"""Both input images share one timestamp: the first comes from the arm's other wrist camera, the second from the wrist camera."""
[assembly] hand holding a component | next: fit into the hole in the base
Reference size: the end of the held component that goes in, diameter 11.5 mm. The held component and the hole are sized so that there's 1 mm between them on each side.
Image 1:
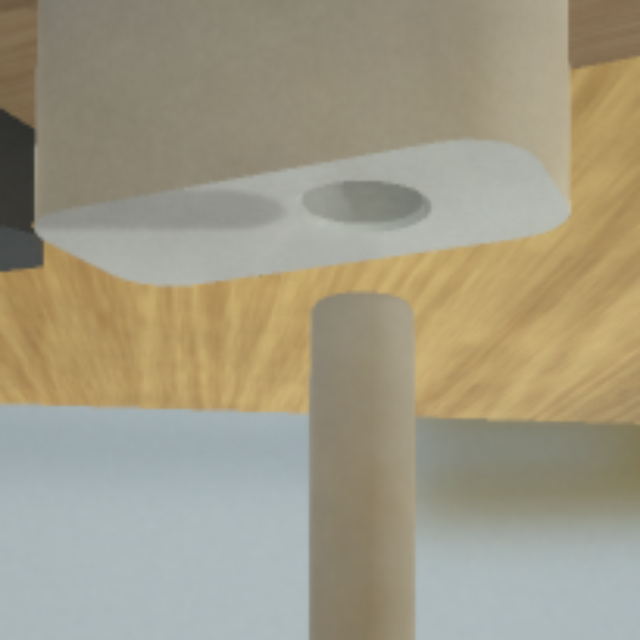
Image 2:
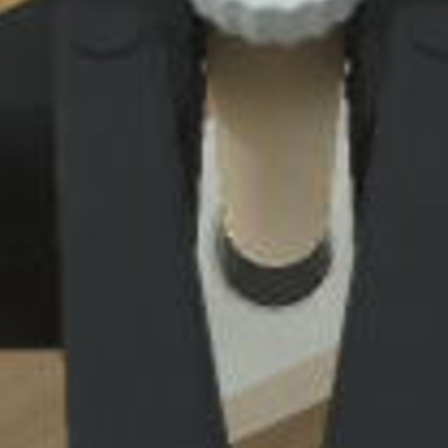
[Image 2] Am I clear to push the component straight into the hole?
Yes. It's lined up and straight, so guide it straight in.
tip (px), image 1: (362, 306)
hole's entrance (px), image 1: (362, 208)
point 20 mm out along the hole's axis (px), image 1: (362, 387)
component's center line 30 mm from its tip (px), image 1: (362, 577)
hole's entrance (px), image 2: (275, 242)
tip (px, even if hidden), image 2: (275, 212)
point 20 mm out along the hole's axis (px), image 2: (275, 198)
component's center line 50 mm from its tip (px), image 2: (275, 63)
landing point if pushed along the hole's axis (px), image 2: (275, 236)
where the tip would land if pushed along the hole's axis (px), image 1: (362, 210)
